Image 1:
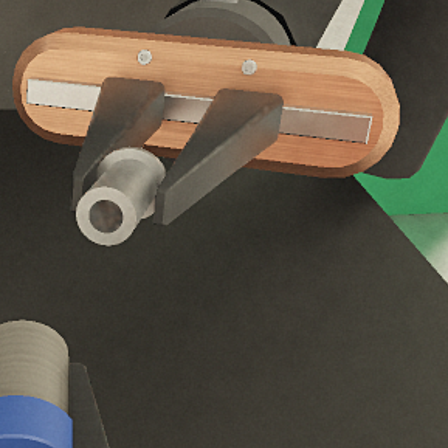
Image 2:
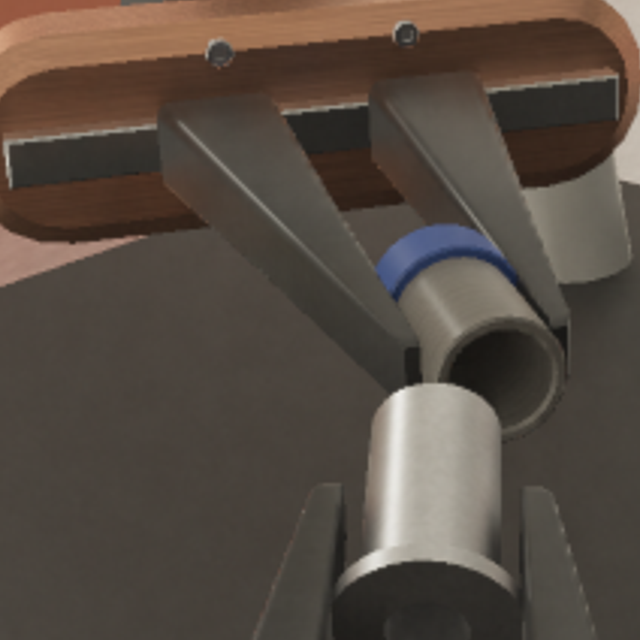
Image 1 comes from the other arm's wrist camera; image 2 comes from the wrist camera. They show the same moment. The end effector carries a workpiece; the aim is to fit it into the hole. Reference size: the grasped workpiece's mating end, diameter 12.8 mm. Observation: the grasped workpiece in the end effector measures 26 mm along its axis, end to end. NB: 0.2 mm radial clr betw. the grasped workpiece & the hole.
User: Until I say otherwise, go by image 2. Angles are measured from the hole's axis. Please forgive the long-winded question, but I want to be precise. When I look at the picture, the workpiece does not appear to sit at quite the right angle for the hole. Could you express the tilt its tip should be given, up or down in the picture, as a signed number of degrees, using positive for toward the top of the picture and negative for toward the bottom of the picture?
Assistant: -14°
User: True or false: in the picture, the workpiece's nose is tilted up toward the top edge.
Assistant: True
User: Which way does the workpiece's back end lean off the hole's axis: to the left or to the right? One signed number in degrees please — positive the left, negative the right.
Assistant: 16
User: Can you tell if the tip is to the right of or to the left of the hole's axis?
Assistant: left
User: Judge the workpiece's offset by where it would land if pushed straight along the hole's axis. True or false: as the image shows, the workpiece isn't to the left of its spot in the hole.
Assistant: False
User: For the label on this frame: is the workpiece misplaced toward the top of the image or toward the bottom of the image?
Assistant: Top
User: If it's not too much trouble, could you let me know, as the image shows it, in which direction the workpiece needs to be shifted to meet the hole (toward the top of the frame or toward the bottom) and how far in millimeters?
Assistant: Toward the bottom of the frame, 10 mm
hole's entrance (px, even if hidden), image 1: [23, 353]
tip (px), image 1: [105, 216]
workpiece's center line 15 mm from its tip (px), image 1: [121, 196]
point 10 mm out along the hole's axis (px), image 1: [25, 319]
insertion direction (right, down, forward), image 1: [-0.04, 0.57, -0.82]
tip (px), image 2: [436, 433]
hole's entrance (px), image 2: [501, 382]
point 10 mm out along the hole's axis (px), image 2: [527, 418]
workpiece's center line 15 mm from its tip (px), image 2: [431, 541]
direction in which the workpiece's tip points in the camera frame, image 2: [0.05, -0.58, 0.81]
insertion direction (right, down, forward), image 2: [-0.23, -0.36, 0.90]
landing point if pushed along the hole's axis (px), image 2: [367, 315]
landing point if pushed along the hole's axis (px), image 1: [112, 310]
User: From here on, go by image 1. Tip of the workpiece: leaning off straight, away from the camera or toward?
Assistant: Toward
